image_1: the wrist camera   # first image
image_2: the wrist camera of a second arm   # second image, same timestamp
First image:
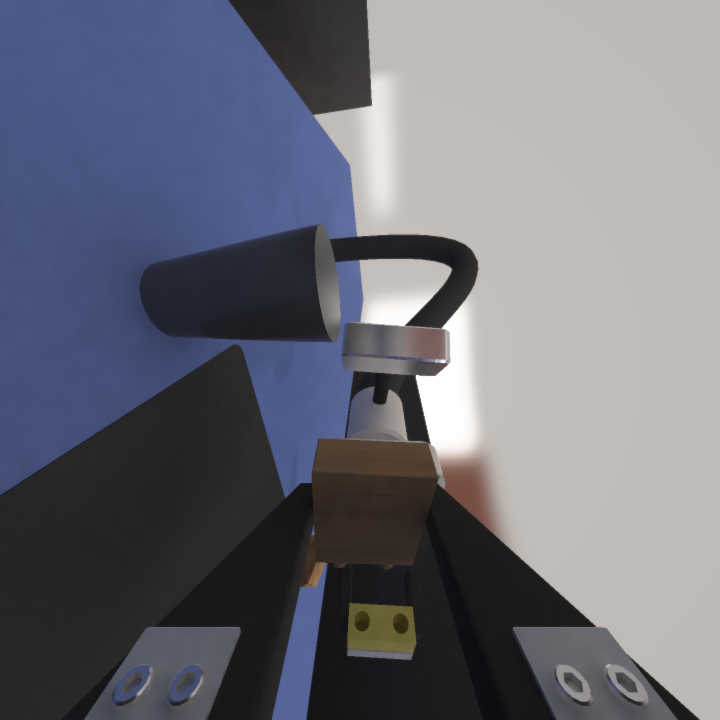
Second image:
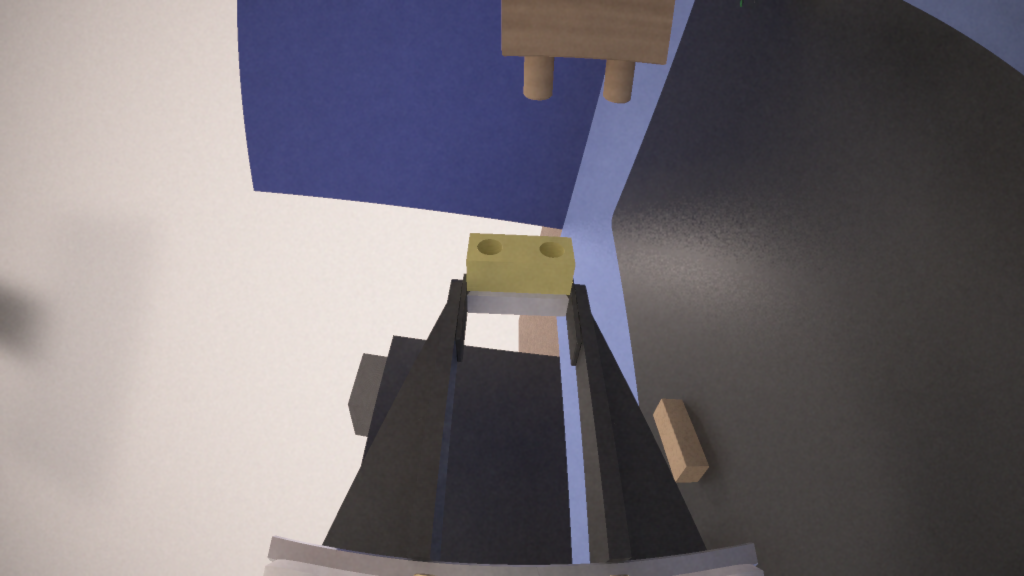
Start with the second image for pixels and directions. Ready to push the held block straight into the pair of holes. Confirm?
No. Tilt the held block's tail end 2° to the right, pivoting on its tip. Turn it 2° clockwise, as seen from its tail end. Move the held block 11 mm to the left and 2 mm further from the camera. Then slide it straight in.
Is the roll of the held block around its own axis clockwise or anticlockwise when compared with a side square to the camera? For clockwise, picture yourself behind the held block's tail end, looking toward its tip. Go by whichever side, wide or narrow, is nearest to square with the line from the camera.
anticlockwise
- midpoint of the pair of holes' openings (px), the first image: (381, 622)
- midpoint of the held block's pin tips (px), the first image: (362, 560)
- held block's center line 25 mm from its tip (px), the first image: (366, 523)
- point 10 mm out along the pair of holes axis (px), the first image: (382, 613)
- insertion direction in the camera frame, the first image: [-0.02, 0.87, 0.48]
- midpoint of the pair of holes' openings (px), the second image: (521, 248)
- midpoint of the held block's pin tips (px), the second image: (577, 97)
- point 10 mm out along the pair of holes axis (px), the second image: (523, 220)
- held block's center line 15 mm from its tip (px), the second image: (582, 36)
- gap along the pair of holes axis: 49 mm
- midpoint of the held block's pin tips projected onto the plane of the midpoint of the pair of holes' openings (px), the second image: (555, 256)
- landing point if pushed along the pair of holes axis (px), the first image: (360, 612)
